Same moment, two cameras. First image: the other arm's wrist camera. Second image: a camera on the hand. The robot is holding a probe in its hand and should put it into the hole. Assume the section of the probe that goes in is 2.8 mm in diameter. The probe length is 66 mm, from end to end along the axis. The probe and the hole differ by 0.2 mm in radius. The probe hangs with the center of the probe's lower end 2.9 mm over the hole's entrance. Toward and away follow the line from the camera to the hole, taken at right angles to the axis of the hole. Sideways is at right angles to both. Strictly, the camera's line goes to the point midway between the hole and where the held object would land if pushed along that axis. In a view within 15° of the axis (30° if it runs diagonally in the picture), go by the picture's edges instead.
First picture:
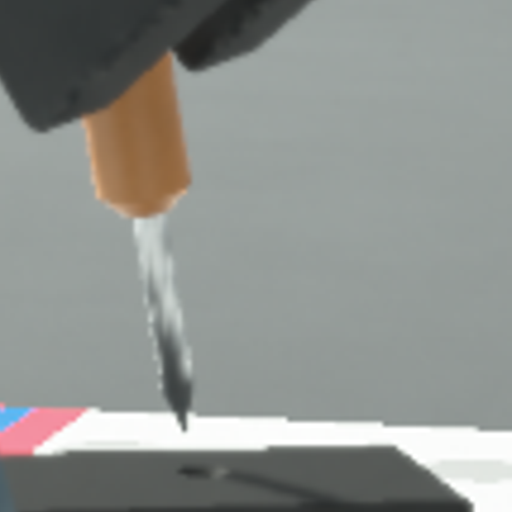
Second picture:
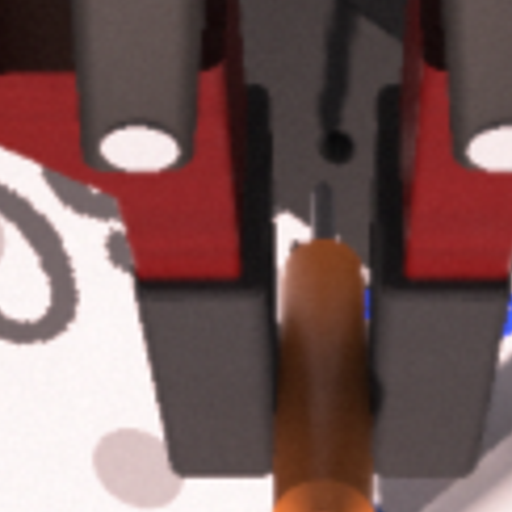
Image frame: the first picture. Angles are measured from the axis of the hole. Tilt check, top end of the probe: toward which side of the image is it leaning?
Left

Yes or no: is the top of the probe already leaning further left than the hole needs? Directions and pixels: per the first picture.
yes

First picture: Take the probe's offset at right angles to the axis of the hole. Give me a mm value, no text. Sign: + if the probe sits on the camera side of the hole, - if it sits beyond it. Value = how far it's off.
-3

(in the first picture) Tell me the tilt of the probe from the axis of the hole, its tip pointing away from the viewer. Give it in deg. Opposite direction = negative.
10

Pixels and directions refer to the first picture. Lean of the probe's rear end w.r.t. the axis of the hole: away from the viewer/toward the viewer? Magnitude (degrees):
toward, 10 deg

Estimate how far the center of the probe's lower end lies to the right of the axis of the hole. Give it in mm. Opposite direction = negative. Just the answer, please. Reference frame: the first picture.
-2

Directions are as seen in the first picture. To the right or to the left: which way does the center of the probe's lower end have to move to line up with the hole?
right
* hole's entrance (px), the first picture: [203, 471]
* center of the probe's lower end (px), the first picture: [185, 432]
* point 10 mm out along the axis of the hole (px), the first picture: [205, 357]
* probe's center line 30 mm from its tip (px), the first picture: [130, 104]
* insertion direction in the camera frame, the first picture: [-0.03, 0.99, 0.13]
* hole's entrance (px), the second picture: [336, 146]
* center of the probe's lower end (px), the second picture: [323, 181]
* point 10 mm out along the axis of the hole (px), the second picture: [314, 182]
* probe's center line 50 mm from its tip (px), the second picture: [323, 425]
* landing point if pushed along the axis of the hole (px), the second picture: [329, 171]
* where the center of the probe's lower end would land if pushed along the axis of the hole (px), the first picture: [184, 464]

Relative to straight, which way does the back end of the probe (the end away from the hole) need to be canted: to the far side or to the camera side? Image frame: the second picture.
Far side

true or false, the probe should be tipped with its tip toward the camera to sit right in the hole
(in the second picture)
true
